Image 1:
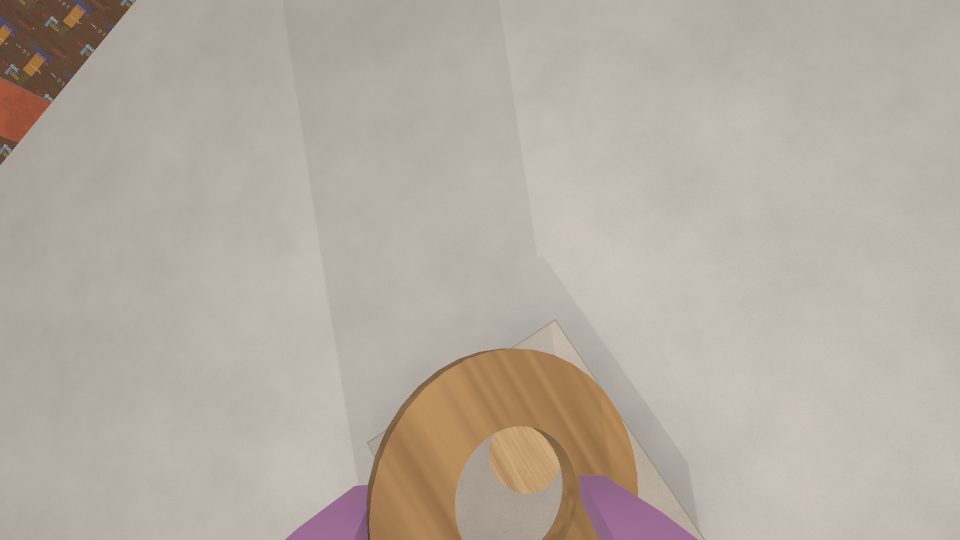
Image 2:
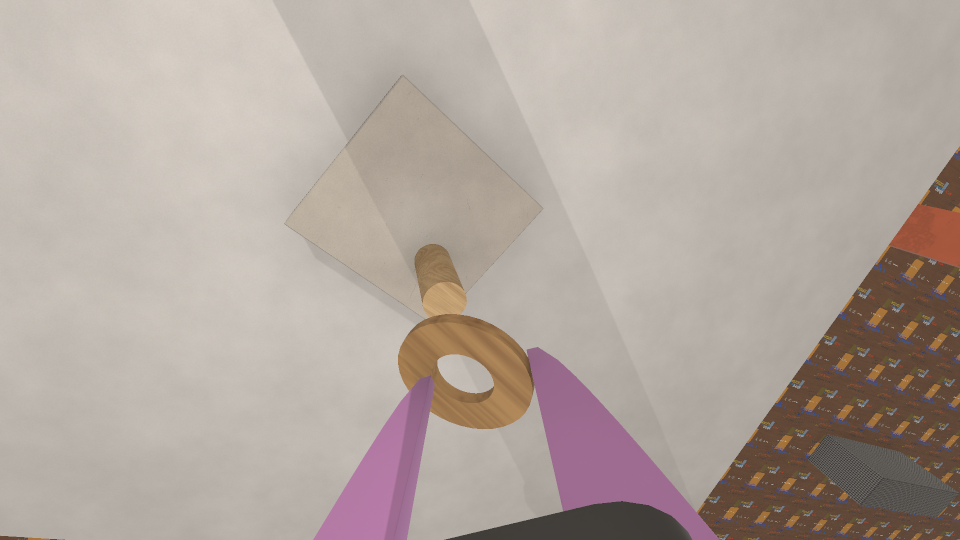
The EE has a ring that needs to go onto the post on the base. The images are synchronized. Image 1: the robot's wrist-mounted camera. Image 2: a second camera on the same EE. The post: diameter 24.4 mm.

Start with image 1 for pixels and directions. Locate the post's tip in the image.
[524, 455]
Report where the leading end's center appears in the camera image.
[507, 488]
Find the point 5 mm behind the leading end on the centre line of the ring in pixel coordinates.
[517, 495]
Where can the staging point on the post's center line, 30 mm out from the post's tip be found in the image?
[518, 481]
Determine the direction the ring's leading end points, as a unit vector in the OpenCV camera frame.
[-0.35, 0.18, 0.92]
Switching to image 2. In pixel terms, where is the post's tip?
[444, 302]
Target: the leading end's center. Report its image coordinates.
[466, 369]
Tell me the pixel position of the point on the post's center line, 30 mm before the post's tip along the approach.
[453, 329]
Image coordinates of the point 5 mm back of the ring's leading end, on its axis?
[463, 377]
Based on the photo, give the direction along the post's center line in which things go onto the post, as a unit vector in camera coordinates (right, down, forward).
[-0.21, -0.38, 0.90]
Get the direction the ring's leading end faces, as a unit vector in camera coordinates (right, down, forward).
[0.28, -0.50, 0.82]
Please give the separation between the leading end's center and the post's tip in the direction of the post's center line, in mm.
55.7 mm
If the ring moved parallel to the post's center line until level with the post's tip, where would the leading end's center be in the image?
[448, 310]
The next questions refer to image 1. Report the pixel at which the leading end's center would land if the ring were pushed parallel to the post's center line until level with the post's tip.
[522, 437]
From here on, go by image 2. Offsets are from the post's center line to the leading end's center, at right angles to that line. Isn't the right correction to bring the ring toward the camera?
Yes
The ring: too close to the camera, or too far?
Too far
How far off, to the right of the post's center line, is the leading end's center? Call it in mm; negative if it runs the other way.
0.6
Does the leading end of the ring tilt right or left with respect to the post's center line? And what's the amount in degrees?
right, 29°
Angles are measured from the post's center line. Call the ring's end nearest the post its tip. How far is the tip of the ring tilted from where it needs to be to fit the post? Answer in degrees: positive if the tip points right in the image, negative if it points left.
+29°
